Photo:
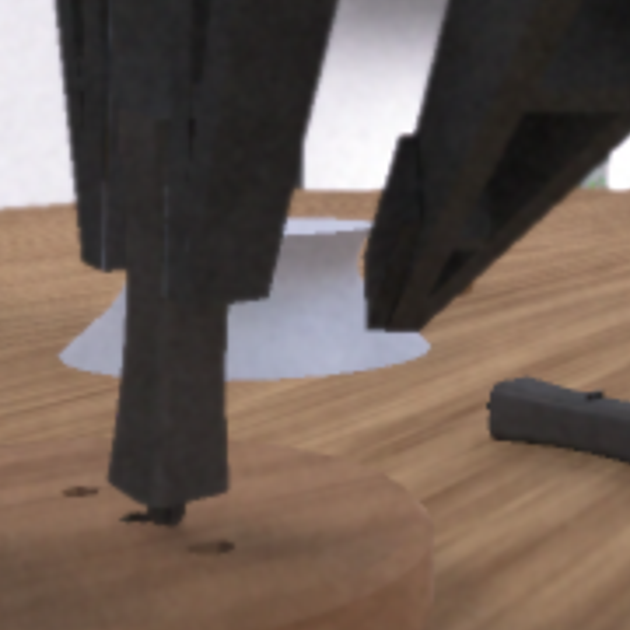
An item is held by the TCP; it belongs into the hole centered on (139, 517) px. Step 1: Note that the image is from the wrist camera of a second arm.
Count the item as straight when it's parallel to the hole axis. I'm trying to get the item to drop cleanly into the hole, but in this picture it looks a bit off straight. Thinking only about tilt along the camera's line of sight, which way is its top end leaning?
Toward the camera

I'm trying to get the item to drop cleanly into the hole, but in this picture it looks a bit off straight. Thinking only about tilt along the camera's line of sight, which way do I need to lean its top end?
Away from the camera

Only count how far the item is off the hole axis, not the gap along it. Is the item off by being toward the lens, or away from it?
Toward the lens, 7.0 mm.

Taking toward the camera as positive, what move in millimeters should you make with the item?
-7.0 mm

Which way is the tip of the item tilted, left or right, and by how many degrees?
Left, 5 degrees

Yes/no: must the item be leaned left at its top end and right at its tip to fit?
yes

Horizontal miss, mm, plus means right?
3.2 mm

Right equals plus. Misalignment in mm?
3.2 mm
